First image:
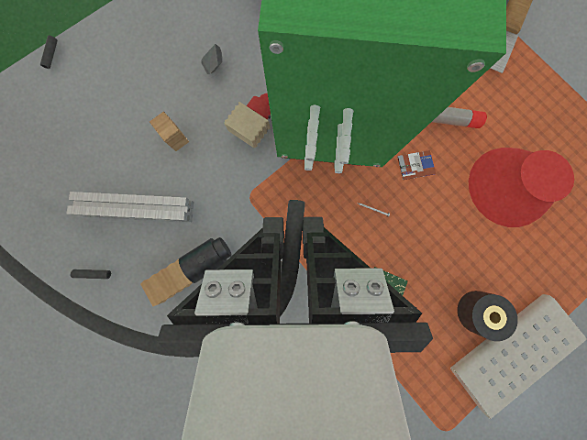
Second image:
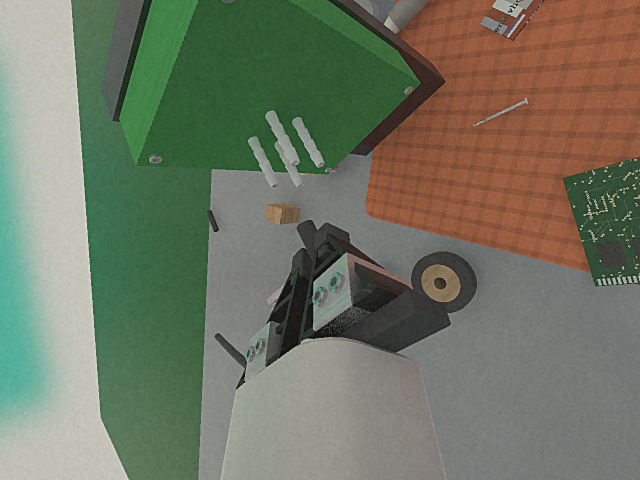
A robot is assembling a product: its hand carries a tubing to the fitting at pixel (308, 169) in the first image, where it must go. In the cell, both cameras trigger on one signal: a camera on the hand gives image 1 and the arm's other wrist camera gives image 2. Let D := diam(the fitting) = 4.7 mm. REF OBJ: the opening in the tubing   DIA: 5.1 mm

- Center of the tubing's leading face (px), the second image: [304, 224]
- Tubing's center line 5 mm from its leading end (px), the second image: [309, 234]
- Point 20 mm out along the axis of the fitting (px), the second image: [319, 223]
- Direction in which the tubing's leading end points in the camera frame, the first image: [0.10, -0.99, 0.13]
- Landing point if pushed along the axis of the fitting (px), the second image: [287, 191]
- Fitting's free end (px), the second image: [300, 185]
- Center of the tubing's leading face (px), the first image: [296, 201]
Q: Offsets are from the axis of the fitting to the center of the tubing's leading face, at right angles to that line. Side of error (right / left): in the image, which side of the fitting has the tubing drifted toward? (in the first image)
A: Left
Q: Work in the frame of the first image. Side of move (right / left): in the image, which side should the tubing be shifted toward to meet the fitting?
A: Right
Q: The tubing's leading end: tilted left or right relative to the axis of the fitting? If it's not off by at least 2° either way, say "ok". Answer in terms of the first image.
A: ok
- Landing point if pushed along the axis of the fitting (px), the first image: [300, 165]
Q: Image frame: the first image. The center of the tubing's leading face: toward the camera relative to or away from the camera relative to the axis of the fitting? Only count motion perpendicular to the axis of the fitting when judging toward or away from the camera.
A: Toward
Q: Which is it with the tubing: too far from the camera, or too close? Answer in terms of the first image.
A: Too close to the camera, 5.2 mm.
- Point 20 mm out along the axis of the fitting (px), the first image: [304, 209]
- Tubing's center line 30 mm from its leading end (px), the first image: [290, 266]
